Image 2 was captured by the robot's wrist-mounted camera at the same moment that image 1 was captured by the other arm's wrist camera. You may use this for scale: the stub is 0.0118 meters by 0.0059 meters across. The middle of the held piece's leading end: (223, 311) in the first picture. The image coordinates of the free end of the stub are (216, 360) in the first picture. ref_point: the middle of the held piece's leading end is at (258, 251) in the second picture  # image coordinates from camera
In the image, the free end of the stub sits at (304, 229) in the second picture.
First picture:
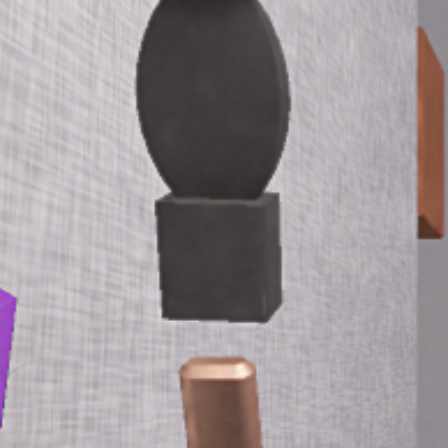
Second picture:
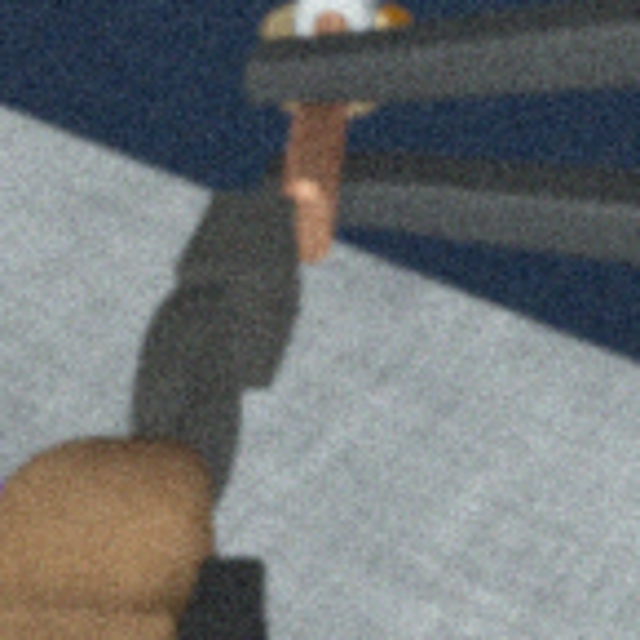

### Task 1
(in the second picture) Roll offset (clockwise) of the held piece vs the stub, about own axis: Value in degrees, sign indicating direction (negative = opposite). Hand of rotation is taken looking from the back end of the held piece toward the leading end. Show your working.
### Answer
Across its leading end, its midline runs from (216, 249) to (300, 253)
Matched to the stub, that would run from (216, 251) to (300, 251)
So it's rolled about 3° clockwise
Answer: 3

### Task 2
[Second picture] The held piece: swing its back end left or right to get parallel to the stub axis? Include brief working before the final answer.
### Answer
Leading end at (258, 251)
50 mm back along its center line: (146, 499)
If it were straight, that would be at (207, 507)
The difference has a component of 61.6 px left
At about 10.24 px/mm, that's 61.6 / 10.24 = 6.0 mm
Its back end leans asin(6.0 / 50) = 7° that way, so its leading end points right
Answer: Right

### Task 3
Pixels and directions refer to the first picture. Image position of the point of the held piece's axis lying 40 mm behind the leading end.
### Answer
(212, 47)

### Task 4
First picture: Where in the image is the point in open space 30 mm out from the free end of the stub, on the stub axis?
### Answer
(196, 170)

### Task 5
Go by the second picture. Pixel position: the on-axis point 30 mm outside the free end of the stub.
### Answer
(284, 361)

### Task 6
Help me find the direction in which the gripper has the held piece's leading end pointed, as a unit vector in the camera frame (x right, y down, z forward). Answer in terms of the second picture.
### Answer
[0.09, -0.40, 0.91]

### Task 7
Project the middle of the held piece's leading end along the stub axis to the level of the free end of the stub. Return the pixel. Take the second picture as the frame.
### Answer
(262, 228)

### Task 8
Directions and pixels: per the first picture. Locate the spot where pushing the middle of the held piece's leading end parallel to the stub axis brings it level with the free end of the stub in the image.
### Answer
(227, 345)

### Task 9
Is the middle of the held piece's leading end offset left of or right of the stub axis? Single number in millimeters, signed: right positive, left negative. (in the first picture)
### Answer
1.9
